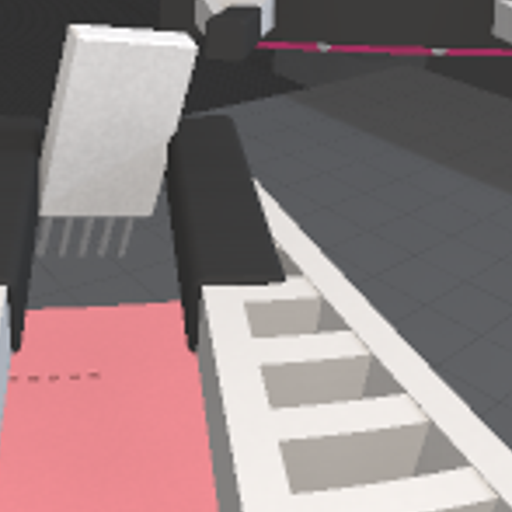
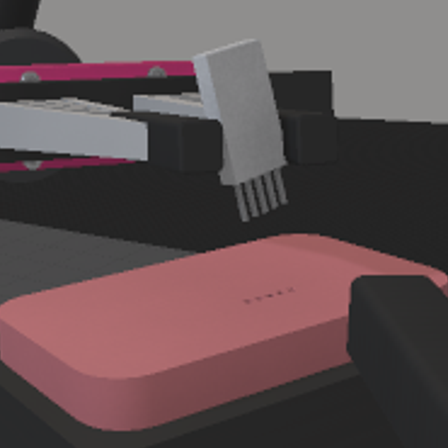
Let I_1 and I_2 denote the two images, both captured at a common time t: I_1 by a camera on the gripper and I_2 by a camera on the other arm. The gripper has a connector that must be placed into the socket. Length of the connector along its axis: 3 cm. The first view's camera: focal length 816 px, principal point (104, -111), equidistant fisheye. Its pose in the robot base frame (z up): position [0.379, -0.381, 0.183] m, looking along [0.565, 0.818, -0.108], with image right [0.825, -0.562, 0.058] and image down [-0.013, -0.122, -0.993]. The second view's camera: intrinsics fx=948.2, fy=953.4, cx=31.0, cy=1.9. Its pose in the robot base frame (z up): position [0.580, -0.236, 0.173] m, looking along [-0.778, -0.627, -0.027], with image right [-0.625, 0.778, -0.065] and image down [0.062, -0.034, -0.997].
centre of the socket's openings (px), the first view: (53, 376)
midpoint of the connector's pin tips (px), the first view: (80, 253)
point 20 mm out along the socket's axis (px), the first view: (59, 246)
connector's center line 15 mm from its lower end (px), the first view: (106, 150)
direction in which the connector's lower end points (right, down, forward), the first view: [-0.20, 0.96, 0.19]
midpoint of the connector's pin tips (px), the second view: (265, 211)
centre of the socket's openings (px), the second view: (270, 295)
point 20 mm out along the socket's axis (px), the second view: (263, 185)
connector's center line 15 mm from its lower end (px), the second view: (245, 128)
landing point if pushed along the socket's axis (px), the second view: (270, 305)
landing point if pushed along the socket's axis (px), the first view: (75, 357)
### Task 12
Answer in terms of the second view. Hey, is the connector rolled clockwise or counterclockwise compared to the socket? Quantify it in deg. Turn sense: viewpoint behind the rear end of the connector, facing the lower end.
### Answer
counterclockwise, 7°
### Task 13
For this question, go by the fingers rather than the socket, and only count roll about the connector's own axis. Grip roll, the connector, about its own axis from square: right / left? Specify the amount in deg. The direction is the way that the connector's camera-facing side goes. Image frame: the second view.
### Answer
right, 17°
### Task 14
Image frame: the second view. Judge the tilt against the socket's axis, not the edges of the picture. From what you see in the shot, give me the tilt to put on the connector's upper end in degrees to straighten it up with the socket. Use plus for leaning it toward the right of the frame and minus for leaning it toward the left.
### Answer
10°
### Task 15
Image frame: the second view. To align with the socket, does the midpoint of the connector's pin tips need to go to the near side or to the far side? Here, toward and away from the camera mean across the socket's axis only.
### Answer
far side
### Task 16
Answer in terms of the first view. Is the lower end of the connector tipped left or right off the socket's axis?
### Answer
left
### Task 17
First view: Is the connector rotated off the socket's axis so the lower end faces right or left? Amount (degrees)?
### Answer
left, 8°
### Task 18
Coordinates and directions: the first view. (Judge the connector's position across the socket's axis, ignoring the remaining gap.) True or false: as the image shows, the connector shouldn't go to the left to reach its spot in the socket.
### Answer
False
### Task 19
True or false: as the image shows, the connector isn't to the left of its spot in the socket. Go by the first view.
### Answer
True
